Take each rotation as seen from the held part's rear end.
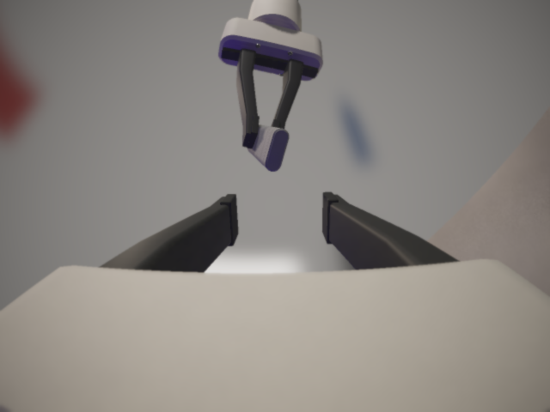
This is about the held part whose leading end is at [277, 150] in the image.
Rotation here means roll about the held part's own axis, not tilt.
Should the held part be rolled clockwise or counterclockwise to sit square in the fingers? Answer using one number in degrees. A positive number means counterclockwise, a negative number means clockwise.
-4
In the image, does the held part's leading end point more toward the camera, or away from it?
Toward
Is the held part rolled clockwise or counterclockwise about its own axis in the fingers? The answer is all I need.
Counterclockwise
